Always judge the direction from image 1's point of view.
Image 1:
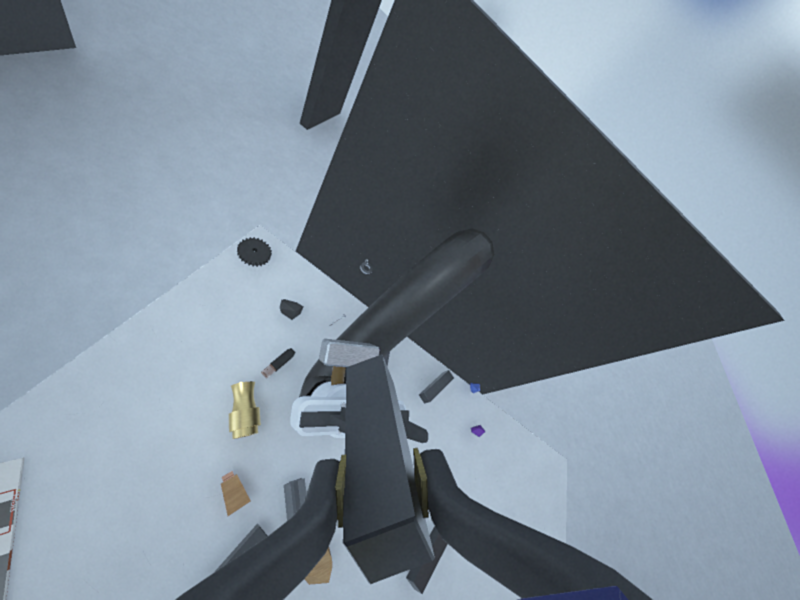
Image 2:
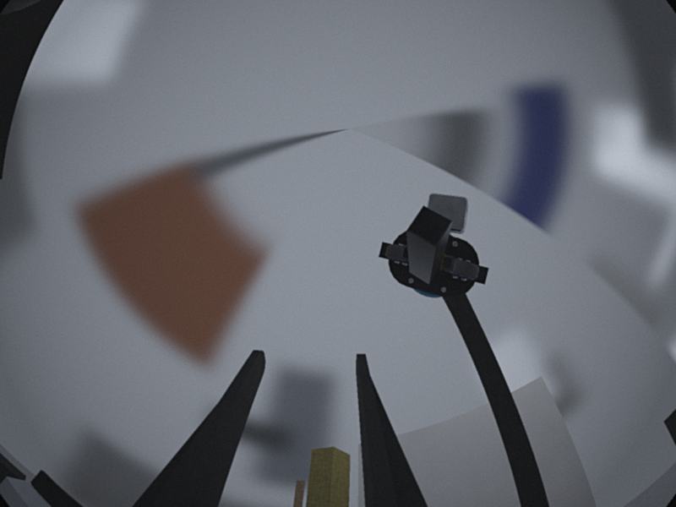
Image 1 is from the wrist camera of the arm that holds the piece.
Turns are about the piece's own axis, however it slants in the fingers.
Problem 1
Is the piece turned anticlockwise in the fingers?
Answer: Yes
